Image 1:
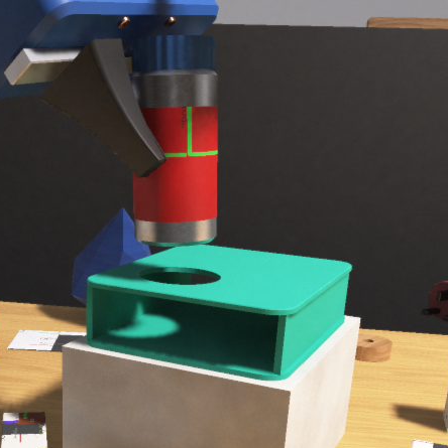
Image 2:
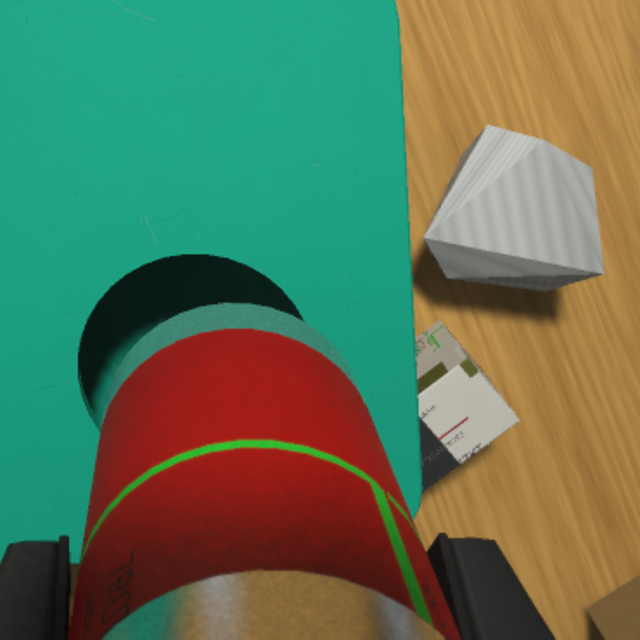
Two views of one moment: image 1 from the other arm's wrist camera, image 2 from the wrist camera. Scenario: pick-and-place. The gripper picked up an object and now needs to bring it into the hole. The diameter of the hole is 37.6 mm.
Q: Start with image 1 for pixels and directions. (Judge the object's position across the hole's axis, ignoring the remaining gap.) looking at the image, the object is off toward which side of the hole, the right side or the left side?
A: the left side

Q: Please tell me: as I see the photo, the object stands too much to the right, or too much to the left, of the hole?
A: Too much to the left

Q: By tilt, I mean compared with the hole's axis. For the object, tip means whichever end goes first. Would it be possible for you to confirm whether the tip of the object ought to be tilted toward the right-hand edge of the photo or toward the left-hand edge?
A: It ought to be tilted toward the left-hand edge.

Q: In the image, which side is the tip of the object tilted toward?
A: Right

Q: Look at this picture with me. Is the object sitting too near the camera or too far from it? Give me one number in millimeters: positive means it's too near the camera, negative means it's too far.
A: +5 mm

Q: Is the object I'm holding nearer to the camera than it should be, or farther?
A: It's nearer than it should be.

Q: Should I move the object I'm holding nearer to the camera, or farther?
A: I should move it farther.
